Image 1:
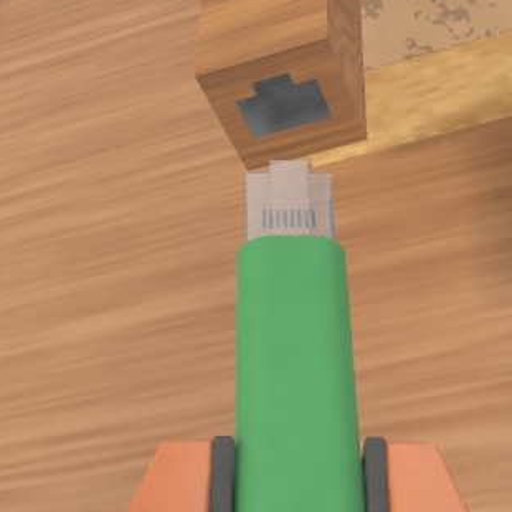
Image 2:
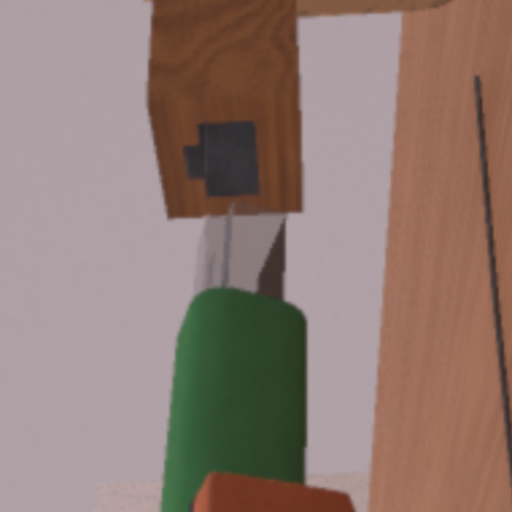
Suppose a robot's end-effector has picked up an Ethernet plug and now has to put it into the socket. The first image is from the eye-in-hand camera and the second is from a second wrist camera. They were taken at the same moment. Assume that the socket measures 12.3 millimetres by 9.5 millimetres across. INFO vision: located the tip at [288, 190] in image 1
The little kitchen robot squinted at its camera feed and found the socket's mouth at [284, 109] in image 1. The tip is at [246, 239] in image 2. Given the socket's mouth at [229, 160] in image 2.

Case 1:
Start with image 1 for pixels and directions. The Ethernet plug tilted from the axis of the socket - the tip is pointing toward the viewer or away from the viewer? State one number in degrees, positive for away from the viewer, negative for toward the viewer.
3
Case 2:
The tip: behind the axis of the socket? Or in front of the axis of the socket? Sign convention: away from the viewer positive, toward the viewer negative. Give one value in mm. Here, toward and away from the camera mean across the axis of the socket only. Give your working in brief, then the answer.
Image 1: tip at [288, 190], socket at [284, 109]
Image 2: tip at [246, 239], socket at [229, 160]
Let g be the gap along the axis, d the offset away from image 1's camera, and s the offset to the right in image 1
s ≈ 0.7 mm
In image 1 it looks 10.6 mm out along the axis: 0.66 g + 0.75 d = 10.6
In image 2 it looks 2.0 mm across the axis (right is positive): 0.96 d + 0.28 s = 2.0
Solving: g = 13.9 mm, d = 1.9 mm
=> 1.9
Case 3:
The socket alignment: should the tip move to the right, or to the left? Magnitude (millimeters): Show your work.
Tip at [288, 190], socket at [284, 109]
Gap along the axis ≈ 13.9 mm
Pushed straight in, it lands at [289, 120]
Its miss has a component of 4.7 px to the right
Scale that way ≈ 6.87 px/mm
Offset = 4.7 / 6.87 = 0.7 mm
=> left, 0.7 mm
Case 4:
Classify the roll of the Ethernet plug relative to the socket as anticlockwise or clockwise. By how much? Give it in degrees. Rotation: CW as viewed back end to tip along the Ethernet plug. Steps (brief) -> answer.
Across its tip, its midline runs from [246, 190] to [330, 190]
Matched to the socket, that would run from [250, 201] to [328, 178]
So it's rolled about 21° clockwise
=> clockwise, 21 degrees
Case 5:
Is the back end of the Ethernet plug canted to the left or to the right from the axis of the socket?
right
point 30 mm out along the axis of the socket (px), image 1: [282, 272]
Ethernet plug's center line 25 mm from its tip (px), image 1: [293, 330]
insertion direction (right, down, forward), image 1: [-0.02, -0.87, 0.49]
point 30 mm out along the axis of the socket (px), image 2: [229, 342]
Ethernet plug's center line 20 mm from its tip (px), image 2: [239, 363]
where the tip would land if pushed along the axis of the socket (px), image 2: [245, 160]
